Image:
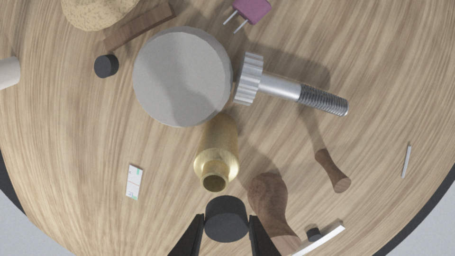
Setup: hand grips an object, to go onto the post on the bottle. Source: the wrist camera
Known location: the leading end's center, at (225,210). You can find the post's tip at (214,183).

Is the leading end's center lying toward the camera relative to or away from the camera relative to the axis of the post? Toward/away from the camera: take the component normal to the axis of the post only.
Away
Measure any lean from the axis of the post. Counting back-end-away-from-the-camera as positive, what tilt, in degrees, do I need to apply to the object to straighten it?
8 degrees
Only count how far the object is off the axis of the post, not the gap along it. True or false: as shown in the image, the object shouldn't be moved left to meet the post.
False
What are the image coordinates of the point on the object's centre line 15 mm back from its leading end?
(226,227)
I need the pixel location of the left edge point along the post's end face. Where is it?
(200,182)
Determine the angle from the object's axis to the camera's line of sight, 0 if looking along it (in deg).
41°
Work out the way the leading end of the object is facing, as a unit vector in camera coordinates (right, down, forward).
[-0.05, -0.28, 0.96]
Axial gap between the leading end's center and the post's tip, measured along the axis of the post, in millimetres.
17.7 mm
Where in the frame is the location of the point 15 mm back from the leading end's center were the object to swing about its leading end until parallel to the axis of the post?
(224,229)
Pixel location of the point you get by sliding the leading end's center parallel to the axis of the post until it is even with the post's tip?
(226,191)
